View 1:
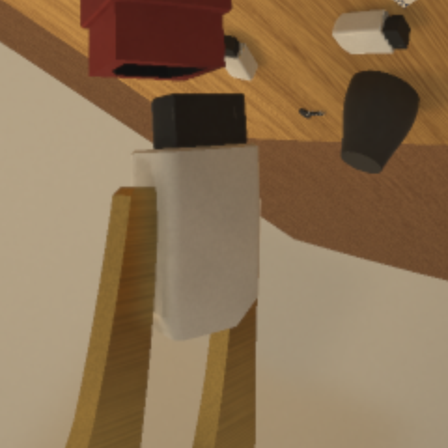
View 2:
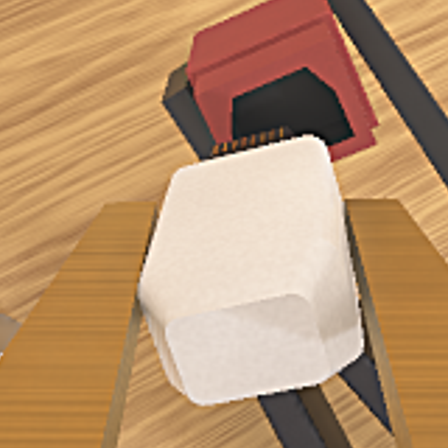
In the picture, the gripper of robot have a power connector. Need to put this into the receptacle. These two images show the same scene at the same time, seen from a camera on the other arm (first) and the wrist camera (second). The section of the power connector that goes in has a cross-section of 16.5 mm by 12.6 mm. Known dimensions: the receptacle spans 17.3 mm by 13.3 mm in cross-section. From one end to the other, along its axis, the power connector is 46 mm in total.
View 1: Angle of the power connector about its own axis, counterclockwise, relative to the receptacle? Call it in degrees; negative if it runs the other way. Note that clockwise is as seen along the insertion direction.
-7.4

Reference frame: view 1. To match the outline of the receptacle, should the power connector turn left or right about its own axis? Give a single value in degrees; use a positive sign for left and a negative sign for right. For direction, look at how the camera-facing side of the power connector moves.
7.4

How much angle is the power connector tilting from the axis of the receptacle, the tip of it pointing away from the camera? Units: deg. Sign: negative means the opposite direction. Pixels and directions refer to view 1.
-1.2

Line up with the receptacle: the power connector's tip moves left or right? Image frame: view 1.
left

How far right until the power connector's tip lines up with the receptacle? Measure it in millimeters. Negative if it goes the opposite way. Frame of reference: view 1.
-7

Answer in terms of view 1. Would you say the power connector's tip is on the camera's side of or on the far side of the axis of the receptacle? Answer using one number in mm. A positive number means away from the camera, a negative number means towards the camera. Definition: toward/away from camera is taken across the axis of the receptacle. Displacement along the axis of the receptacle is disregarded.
-1

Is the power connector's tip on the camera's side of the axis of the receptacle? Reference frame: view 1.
yes
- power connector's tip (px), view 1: (192,97)
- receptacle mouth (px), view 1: (154,71)
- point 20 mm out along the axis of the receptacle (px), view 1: (154,172)
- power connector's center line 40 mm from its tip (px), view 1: (195,299)
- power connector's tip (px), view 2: (261,173)
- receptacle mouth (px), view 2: (286,120)
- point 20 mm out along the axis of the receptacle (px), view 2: (292,168)
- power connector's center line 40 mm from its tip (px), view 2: (249,319)
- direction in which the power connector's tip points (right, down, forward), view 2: [0.12, -0.35, 0.93]
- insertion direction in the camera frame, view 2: [0.07, -0.33, 0.94]
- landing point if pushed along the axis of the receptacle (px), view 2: (260,160)
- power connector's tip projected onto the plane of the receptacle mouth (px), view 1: (191,69)

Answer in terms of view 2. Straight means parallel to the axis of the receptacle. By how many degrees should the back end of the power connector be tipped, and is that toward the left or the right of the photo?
2.9°, toward the right.
